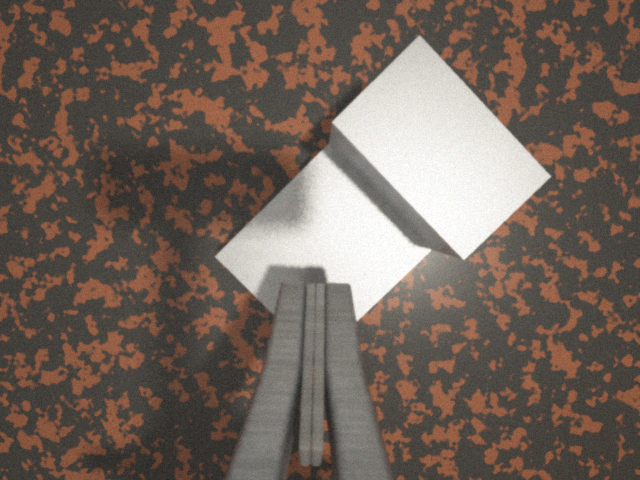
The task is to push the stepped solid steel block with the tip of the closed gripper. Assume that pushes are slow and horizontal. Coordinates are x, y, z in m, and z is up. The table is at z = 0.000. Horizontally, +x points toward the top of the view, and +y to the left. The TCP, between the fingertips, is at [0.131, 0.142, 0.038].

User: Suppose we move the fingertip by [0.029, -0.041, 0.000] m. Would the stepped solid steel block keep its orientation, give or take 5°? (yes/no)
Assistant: no

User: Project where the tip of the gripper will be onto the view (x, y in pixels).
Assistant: [467, 190]

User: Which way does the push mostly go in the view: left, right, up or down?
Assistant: right

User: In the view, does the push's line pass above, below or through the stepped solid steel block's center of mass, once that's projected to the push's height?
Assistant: Below it

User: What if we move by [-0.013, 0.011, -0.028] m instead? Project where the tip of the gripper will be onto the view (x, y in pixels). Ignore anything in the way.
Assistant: [285, 315]

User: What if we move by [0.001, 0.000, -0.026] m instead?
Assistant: [315, 278]

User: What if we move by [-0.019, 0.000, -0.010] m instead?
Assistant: [315, 352]

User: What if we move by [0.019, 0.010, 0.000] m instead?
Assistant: [279, 226]
